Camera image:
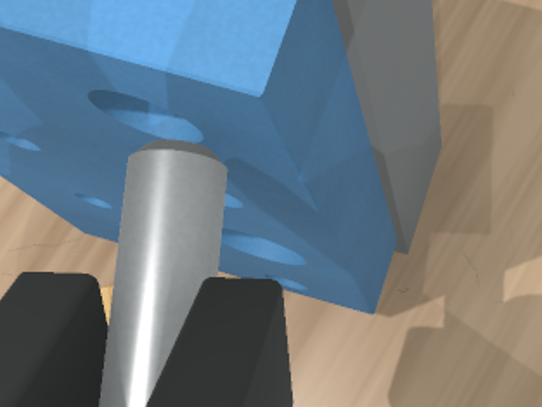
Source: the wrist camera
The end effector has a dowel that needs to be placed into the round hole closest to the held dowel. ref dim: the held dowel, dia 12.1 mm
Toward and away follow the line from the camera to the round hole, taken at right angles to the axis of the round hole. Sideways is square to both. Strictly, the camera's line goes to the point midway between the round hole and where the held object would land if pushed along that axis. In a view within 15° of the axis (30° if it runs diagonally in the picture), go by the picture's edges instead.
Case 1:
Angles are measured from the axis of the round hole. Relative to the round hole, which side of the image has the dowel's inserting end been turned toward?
Left
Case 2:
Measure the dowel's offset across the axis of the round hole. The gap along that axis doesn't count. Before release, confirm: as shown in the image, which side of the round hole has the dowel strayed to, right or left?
Right
